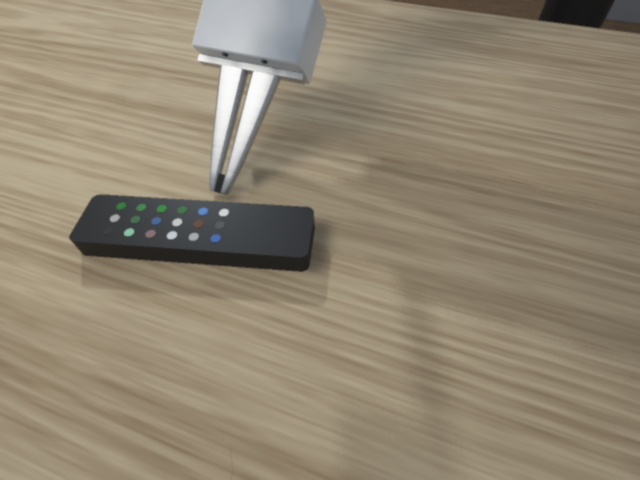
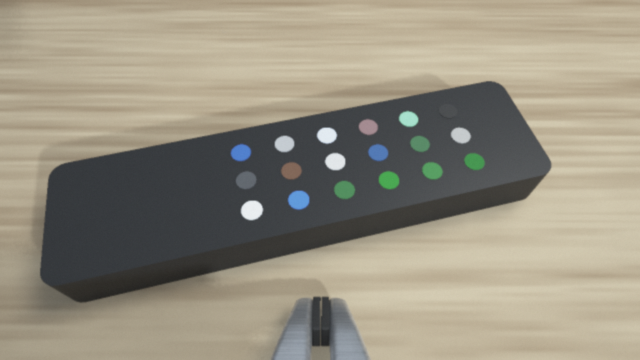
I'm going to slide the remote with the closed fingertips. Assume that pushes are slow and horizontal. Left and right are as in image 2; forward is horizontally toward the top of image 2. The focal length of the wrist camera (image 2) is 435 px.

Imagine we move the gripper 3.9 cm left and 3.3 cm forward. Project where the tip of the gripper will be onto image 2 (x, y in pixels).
[214, 215]

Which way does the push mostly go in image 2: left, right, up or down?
left

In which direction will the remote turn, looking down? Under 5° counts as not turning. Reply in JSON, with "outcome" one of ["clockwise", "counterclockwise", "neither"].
{"outcome": "clockwise"}

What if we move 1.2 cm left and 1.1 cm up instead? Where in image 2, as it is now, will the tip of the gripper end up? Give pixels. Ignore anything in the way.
[281, 294]
